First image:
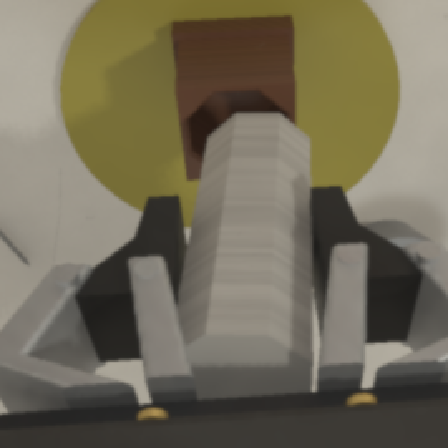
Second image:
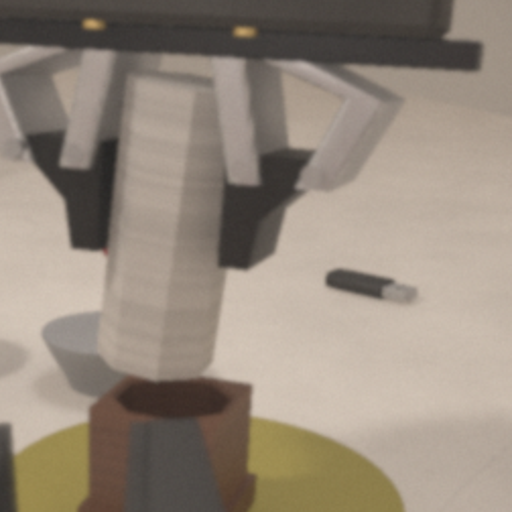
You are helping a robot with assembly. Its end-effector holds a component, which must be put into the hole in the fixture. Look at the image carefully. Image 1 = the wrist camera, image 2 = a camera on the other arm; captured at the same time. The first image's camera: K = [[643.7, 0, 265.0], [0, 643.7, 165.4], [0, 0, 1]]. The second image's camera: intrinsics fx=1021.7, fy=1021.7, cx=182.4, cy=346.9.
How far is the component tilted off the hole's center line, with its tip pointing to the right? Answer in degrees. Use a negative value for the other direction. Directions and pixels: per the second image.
-6

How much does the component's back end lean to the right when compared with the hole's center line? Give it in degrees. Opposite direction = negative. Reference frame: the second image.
6

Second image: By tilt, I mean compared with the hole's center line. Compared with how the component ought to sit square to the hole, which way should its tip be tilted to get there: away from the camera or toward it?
Toward it

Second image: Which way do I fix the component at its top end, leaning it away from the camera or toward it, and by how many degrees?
Away from the camera, 3°

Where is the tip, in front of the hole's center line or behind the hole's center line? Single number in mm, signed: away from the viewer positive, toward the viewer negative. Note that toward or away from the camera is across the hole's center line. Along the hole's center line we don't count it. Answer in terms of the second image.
2

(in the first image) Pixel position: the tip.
(259, 154)

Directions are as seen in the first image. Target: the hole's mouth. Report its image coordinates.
(238, 134)

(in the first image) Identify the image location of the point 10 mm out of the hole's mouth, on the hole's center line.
(239, 157)

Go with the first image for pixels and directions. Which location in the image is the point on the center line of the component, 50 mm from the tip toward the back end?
(246, 307)

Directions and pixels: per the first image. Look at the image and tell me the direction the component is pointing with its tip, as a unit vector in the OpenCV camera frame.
[0.04, -0.64, 0.77]

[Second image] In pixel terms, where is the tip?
(154, 356)

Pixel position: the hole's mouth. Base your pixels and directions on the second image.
(173, 395)

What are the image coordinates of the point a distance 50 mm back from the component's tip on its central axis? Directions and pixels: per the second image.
(182, 153)

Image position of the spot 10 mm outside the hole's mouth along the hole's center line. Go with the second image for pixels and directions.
(174, 357)

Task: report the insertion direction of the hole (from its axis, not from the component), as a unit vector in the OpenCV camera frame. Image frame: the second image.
[-0.03, 0.94, 0.33]

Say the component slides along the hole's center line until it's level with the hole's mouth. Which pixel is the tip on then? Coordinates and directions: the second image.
(154, 392)

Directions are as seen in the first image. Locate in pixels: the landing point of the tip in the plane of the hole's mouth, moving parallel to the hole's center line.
(257, 133)
